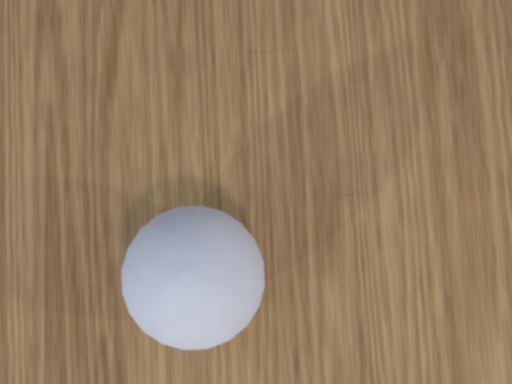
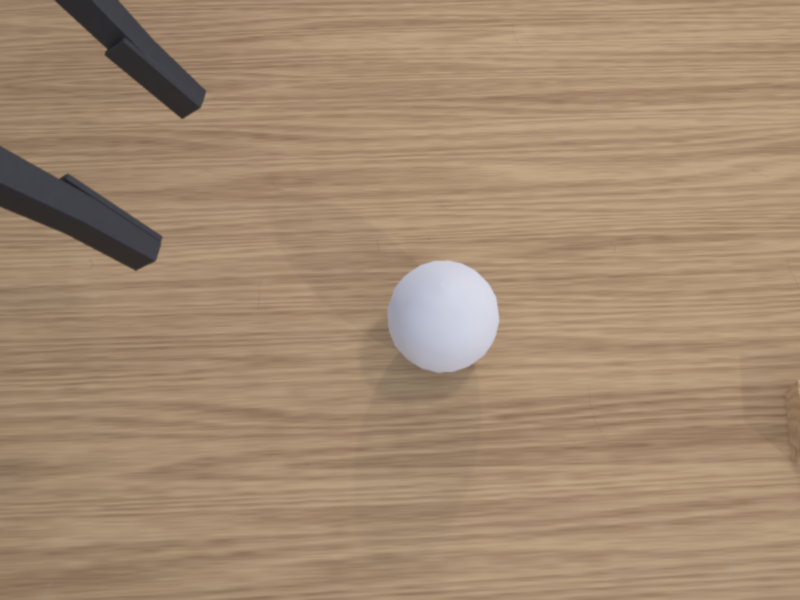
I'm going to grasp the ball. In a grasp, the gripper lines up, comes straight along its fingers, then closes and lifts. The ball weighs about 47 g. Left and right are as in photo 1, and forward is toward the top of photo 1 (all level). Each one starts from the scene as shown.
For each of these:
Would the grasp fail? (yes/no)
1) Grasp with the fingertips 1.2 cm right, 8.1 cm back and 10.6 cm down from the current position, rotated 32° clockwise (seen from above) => yes
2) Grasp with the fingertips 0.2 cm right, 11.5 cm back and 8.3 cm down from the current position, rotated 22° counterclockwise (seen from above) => no
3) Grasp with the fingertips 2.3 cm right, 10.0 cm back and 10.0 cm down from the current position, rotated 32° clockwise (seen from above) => yes
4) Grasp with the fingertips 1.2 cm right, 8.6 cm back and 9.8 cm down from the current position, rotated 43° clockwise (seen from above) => yes
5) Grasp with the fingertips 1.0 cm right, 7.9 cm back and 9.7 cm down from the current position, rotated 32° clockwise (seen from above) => yes
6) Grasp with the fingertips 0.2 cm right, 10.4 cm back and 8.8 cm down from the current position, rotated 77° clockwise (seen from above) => no
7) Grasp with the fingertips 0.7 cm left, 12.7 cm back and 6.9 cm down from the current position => yes
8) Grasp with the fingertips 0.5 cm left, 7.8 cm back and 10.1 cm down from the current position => yes
